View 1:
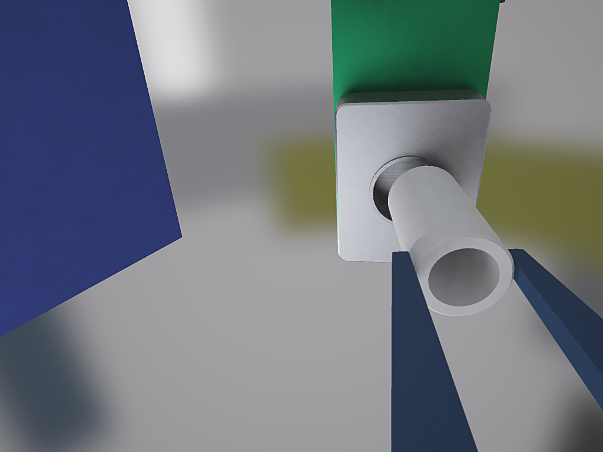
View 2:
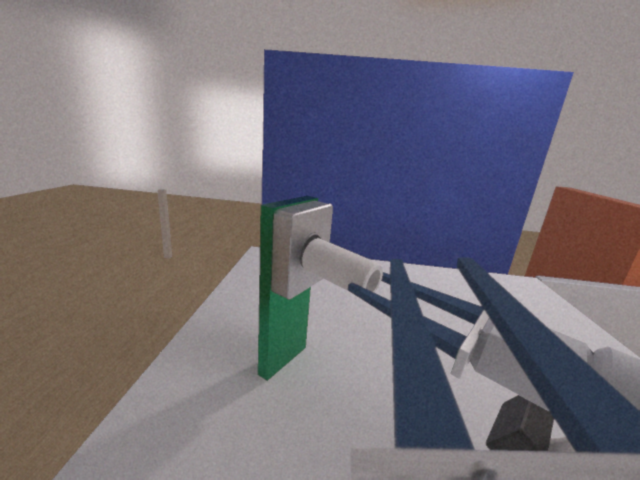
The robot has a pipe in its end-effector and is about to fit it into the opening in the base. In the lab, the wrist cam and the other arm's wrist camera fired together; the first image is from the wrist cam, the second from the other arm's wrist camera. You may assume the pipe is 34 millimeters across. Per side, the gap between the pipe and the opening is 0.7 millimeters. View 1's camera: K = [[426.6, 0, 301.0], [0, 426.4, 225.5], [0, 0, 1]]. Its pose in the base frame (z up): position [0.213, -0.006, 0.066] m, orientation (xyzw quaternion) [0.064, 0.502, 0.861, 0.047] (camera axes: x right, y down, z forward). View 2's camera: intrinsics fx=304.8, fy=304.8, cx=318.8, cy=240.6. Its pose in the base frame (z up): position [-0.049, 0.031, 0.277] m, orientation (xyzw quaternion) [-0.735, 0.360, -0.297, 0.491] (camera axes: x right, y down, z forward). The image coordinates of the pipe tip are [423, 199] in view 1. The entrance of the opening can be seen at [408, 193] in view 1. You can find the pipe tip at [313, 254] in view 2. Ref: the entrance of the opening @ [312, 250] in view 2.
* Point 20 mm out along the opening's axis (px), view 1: [411, 211]
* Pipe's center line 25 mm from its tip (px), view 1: [434, 221]
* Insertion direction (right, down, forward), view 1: [0.15, -0.49, 0.86]
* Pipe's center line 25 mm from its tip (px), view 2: [333, 263]
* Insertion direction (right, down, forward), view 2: [-0.82, -0.26, 0.51]
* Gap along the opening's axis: 6.8 mm
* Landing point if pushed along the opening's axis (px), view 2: [308, 252]
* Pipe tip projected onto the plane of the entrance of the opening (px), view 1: [421, 193]
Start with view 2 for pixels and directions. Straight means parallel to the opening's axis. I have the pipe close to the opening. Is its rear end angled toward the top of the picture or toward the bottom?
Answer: Bottom
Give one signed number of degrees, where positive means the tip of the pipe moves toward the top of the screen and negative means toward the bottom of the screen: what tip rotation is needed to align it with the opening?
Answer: -5
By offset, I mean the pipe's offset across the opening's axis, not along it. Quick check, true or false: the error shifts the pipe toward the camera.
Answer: True
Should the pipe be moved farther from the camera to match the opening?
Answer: Yes
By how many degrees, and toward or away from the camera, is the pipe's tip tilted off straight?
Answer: 4 degrees, away from the camera.
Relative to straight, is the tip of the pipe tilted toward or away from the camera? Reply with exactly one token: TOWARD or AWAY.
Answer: AWAY
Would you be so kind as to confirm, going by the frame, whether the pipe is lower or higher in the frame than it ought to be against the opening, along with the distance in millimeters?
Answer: Lower, 3.1 mm
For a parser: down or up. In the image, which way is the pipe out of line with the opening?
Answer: down
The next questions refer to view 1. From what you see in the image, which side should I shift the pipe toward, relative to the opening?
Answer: The left
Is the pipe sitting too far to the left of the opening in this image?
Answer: No
